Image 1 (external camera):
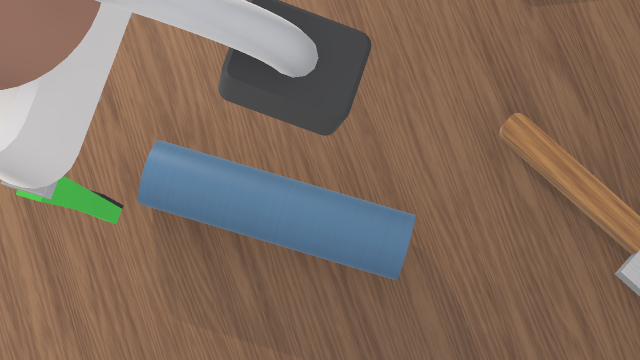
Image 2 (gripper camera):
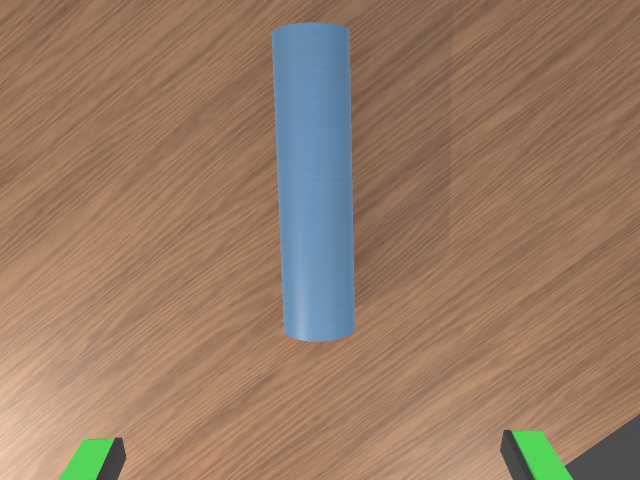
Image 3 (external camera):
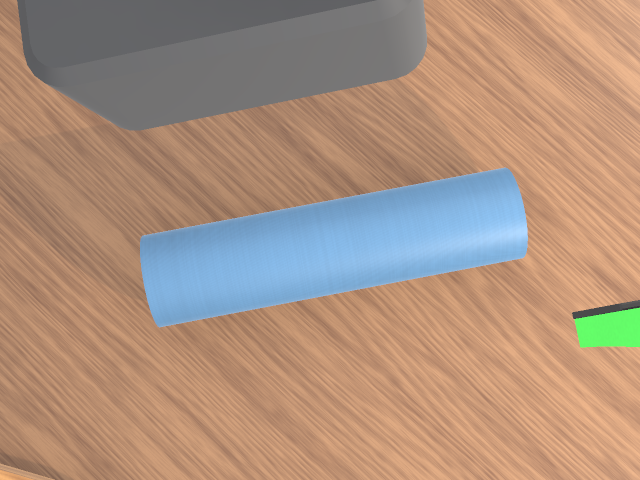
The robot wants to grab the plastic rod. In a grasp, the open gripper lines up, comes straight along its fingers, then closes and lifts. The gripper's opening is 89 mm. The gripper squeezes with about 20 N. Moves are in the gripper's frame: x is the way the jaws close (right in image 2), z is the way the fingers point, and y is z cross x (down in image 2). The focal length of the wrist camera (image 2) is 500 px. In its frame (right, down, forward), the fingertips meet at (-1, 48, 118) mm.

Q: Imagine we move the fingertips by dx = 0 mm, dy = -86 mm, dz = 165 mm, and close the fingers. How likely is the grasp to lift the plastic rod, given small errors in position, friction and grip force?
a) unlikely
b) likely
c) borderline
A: a

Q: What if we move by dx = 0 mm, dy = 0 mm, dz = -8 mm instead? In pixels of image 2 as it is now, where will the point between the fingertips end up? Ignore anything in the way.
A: (314, 472)

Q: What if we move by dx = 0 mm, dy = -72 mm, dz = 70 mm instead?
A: (309, 89)
